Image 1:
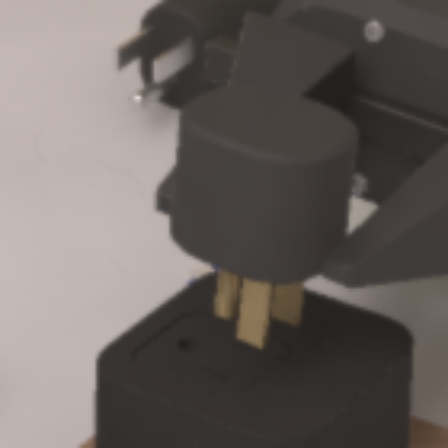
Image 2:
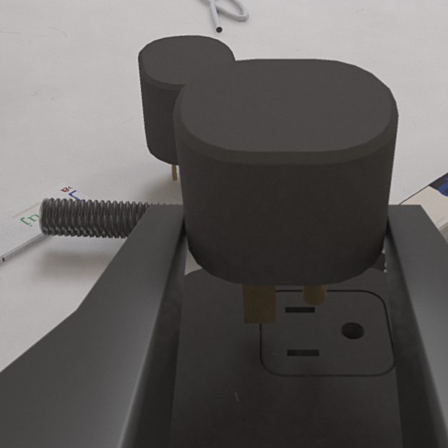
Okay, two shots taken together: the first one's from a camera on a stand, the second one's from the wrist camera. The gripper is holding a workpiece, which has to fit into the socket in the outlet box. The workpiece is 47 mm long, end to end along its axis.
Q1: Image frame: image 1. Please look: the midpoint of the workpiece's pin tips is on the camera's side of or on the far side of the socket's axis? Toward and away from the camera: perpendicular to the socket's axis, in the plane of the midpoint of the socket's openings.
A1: camera's side
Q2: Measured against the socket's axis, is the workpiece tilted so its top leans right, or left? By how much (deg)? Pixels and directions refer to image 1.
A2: 4° right
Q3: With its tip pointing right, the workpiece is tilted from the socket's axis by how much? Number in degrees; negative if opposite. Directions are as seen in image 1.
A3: -4
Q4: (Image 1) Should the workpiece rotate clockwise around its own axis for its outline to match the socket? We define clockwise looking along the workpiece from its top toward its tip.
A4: no
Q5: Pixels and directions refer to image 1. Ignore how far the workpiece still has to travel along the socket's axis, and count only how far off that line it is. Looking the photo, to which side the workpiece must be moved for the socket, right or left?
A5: Left
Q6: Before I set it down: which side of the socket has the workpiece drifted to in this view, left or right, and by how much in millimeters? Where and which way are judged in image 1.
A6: Right, 7.7 millimeters
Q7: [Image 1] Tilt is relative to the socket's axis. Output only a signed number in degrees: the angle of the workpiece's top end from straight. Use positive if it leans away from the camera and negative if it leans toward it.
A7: 2
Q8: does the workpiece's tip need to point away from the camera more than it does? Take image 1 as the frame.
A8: yes
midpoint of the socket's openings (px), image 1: (211, 352)
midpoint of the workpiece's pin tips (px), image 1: (248, 323)
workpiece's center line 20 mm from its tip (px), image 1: (257, 238)
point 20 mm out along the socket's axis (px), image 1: (214, 269)
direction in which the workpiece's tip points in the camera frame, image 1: [-0.11, 0.96, 0.25]
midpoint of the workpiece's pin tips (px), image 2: (285, 298)
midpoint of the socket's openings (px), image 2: (325, 330)
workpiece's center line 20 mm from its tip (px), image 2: (285, 226)
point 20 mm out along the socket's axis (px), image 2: (331, 259)
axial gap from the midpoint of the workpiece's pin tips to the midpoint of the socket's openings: 0.0098 m
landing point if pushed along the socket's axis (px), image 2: (284, 332)
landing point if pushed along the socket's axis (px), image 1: (247, 364)
